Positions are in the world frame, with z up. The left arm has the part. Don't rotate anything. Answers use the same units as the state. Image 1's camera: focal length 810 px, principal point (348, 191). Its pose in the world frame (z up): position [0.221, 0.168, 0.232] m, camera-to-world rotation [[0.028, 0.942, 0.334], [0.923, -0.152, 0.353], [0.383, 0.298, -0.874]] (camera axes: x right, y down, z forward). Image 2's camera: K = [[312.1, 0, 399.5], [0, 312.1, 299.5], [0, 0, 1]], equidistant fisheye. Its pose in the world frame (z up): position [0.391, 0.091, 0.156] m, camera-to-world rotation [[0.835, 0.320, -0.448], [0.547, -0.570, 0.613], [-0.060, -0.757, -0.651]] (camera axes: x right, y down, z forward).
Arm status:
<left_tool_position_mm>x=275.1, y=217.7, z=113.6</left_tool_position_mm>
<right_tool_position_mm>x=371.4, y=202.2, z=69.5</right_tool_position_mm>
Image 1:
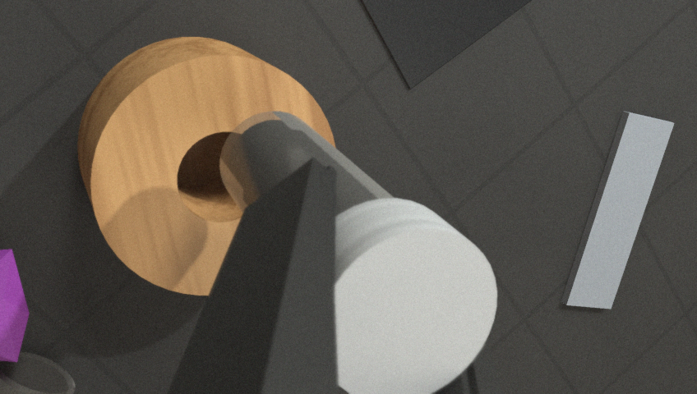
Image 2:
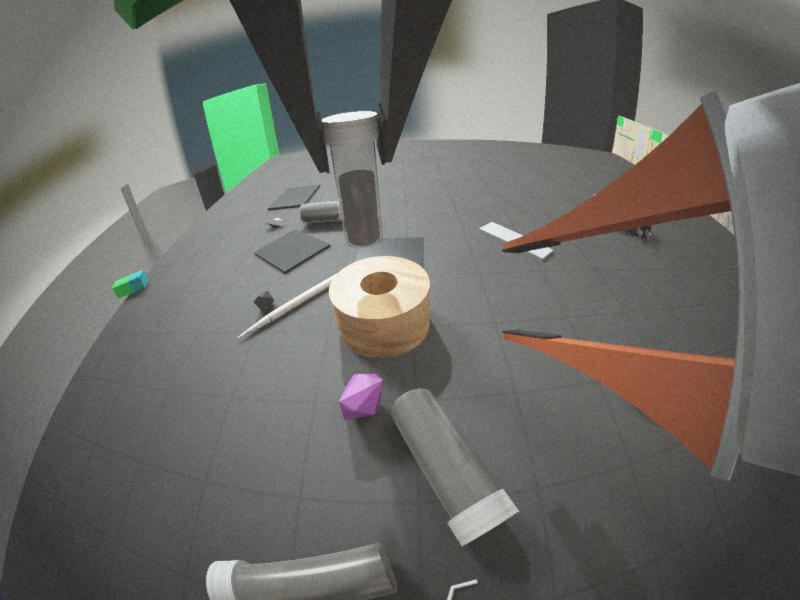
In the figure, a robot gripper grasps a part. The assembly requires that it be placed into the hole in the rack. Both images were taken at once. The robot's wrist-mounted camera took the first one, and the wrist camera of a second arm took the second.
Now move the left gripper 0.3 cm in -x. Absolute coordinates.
x=272.1, y=217.7, z=113.6

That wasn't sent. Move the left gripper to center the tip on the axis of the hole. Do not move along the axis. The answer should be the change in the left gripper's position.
x=11.5, y=-4.7, z=0.0
